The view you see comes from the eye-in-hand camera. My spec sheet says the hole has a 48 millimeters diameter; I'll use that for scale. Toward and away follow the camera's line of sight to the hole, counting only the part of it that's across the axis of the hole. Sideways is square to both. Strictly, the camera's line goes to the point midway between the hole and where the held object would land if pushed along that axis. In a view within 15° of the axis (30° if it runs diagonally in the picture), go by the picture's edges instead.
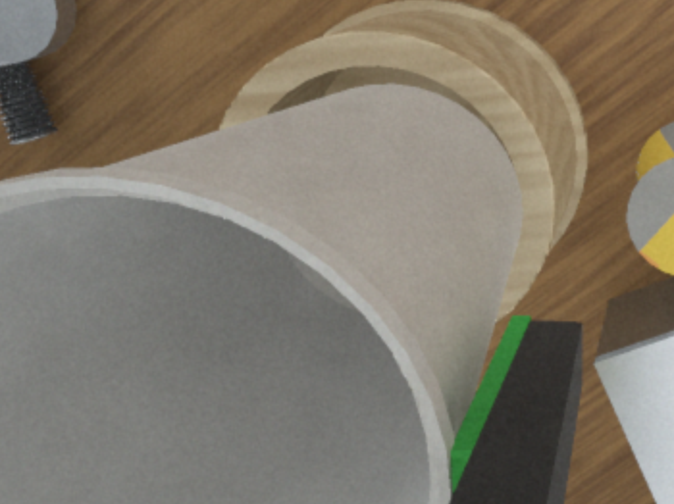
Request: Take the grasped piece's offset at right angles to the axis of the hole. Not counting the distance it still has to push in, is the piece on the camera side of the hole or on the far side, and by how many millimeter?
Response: On the camera side, 3.9 mm.
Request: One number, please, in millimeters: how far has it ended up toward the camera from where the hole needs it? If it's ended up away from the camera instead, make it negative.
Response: +3.9 mm
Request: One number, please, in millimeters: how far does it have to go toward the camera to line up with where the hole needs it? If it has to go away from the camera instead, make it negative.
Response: -3.9 mm
